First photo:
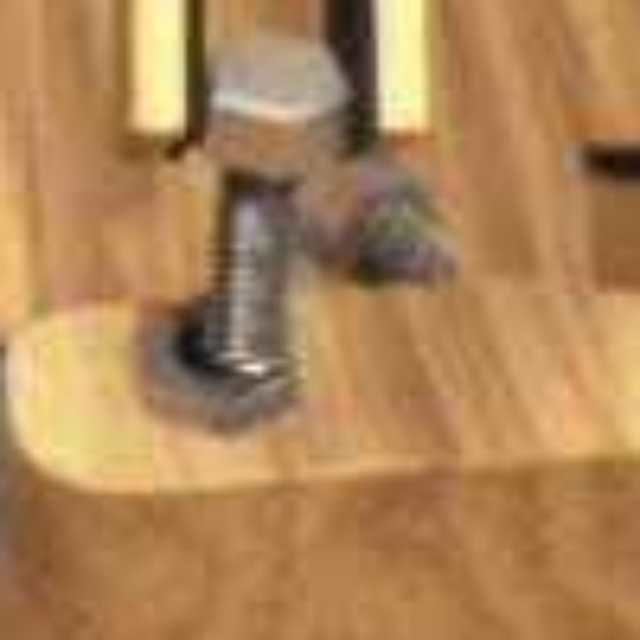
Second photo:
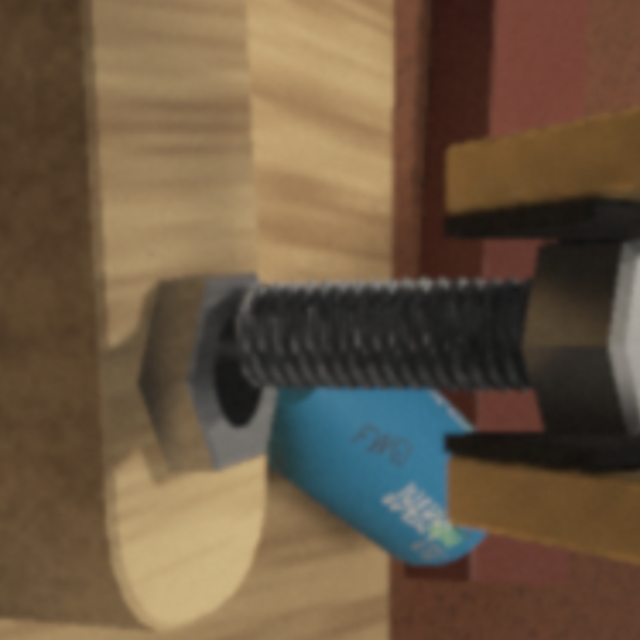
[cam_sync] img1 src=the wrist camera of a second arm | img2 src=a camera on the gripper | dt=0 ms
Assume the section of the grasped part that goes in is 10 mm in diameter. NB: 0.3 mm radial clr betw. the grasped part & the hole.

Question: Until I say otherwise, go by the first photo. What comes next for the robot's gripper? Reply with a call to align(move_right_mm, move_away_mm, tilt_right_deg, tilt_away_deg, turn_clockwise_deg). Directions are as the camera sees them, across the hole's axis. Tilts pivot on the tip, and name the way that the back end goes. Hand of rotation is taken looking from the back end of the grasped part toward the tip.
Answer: align(-3.4, 0.8, 1, -3, 0)
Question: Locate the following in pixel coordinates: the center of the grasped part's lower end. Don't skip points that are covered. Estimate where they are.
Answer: (246, 346)
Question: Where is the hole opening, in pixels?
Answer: (216, 347)
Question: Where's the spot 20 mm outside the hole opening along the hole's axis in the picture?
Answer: (230, 206)
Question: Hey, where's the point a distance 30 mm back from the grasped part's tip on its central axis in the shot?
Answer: (268, 121)
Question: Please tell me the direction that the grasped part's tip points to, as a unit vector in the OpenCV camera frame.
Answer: [-0.08, 0.85, 0.52]
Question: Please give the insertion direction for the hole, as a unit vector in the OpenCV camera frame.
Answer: [-0.09, 0.82, 0.57]
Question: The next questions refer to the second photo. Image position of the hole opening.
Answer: (239, 370)
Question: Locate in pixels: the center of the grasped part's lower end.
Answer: (259, 335)
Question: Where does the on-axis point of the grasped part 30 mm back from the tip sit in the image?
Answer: (575, 335)
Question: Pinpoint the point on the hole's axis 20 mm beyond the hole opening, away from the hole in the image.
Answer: (448, 372)
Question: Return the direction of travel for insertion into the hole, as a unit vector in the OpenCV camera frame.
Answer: [-0.90, 0.00, 0.44]
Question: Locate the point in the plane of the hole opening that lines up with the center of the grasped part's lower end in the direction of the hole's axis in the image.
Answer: (246, 335)
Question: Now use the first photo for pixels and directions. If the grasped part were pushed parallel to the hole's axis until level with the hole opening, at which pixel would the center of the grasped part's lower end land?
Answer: (245, 355)
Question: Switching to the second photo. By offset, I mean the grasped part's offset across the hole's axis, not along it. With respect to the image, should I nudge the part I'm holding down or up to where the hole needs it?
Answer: down
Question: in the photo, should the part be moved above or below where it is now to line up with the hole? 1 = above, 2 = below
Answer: 2
